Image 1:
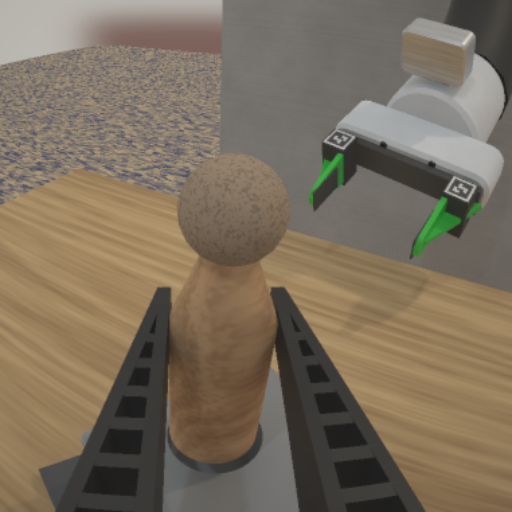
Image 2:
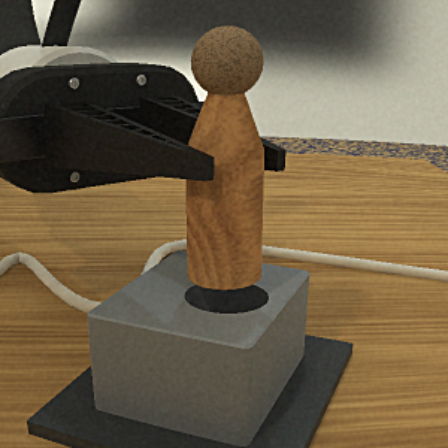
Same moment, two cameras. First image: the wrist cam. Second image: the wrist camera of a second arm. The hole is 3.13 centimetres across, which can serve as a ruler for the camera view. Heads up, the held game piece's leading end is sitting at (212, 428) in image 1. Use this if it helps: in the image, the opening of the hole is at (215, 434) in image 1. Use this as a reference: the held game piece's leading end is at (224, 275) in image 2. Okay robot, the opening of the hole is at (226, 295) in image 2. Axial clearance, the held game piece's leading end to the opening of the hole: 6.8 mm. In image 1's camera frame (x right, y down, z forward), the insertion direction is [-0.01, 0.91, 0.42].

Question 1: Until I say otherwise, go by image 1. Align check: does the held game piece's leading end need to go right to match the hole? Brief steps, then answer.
Bottom at (212, 428), hole at (215, 434)
Gap along the axis ≈ 6.8 mm
Pushed straight in, it lands at (212, 440)
Its miss has a component of 2.4 px left
Scale that way ≈ 3.09 px/mm
Offset = 2.4 / 3.09 = 0.8 mm
Final answer: yes
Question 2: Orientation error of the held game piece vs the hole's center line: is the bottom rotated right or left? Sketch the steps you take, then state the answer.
Bottom at (212, 428)
50 mm back along its center line: (224, 308)
If it were straight, that would be at (217, 308)
The difference has a component of 7.2 px right
At about 4.07 px/mm, that's 7.2 / 4.07 = 1.8 mm
Its rear end leans asin(1.8 / 50) = 2° that way, so its bottom points left
Final answer: left
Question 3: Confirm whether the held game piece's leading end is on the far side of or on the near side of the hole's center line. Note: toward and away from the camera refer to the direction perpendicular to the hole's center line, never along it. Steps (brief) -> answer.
Image 1: bottom at (212, 428), hole at (215, 434)
Image 2: bottom at (224, 275), hole at (226, 295)
Let g be the gap along the axis, d the offset away from image 1's camera, and s the offset to the right in image 1
s ≈ -0.8 mm
In image 1 it looks 1.7 mm out along the axis: 0.58 g + 0.81 d = 1.7
In image 2 it looks 7.4 mm out along the axis: 0.92 g - 0.32 d - 0.22 s = 7.4
Solving: g = 6.9 mm, d = -2.8 mm
Final answer: near side
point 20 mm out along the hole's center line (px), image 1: (216, 396)
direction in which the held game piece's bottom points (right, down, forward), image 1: [-0.05, 0.91, 0.42]
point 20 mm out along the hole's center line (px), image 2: (228, 244)
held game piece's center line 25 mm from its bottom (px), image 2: (224, 210)
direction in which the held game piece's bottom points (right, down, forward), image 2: [-0.06, 0.92, 0.39]
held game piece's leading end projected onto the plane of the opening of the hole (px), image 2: (224, 292)
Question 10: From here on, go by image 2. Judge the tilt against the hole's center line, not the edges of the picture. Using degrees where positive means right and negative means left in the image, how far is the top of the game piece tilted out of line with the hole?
-2°
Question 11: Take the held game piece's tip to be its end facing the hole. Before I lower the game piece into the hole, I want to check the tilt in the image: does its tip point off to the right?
Yes
